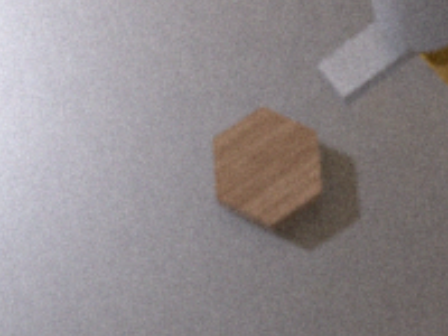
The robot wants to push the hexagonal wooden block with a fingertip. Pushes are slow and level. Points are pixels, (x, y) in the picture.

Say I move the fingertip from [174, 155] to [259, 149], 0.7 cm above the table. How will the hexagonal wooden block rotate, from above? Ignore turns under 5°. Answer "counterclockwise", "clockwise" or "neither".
clockwise
